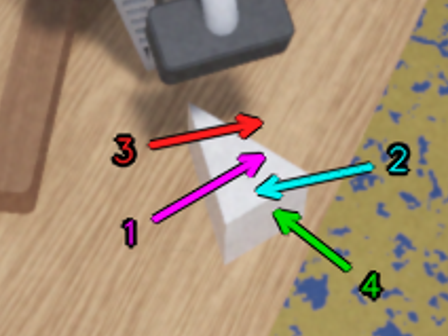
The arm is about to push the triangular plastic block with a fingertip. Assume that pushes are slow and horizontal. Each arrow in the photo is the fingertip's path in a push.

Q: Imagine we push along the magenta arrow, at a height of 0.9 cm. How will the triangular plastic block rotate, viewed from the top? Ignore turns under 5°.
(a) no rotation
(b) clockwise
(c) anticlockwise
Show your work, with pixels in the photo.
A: The push goes from [155, 218] to [260, 157].
In the photo, it goes mostly right.
The center of mass is at [239, 187]. Projected to the push's height, it's at [238, 199].
The push's line passes above the center of mass.
Pushing right, above the center of mass, turns it clockwise.
Answer: b
